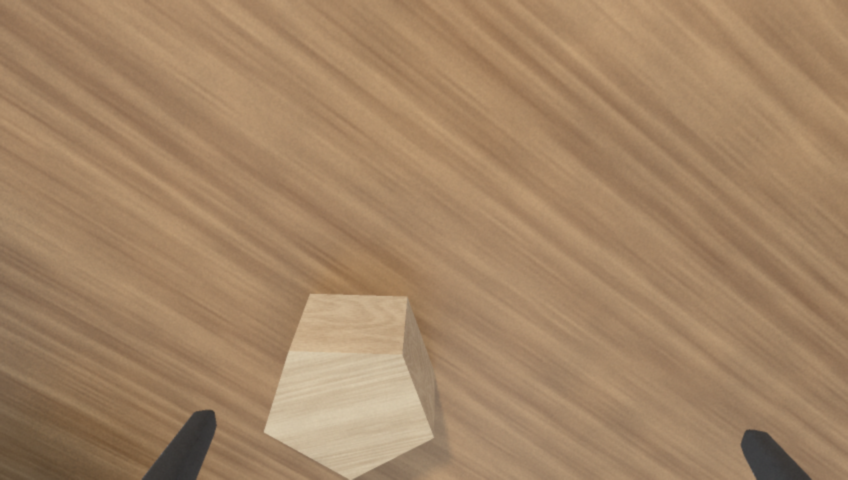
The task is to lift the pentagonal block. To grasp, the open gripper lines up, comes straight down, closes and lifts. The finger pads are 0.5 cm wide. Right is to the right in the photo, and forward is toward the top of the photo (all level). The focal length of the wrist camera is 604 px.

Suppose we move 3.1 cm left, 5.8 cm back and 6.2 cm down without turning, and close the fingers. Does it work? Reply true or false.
false
